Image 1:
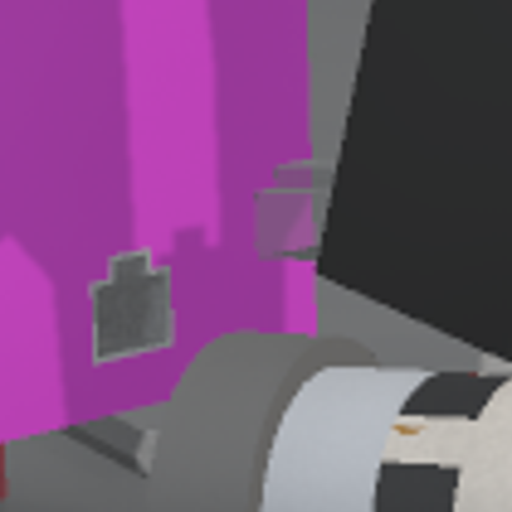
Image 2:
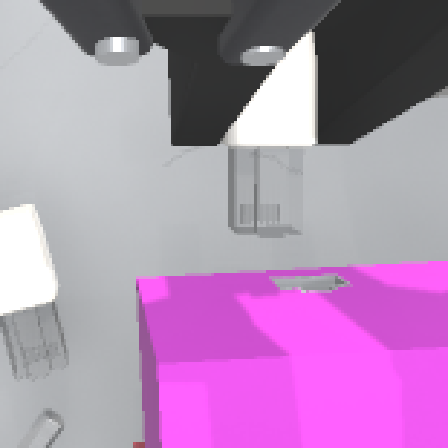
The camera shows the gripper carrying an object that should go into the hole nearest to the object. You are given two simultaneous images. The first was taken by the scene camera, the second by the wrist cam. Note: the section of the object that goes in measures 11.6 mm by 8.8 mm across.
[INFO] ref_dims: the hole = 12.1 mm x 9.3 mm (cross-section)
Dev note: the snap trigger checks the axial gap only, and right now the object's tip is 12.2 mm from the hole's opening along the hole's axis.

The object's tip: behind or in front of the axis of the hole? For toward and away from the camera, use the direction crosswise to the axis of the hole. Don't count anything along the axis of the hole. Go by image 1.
behind
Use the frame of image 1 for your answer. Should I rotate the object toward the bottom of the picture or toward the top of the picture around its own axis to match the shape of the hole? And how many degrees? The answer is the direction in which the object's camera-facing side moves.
0°
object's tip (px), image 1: [290, 217]
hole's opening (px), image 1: [132, 314]
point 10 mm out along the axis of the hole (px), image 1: [214, 320]
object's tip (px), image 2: [264, 229]
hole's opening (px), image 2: [309, 281]
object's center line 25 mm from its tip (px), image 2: [265, 87]
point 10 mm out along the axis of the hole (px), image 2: [307, 229]
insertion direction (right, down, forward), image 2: [0.05, 1.00, 0.03]
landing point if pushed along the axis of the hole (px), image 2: [267, 299]
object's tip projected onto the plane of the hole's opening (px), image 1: [189, 212]
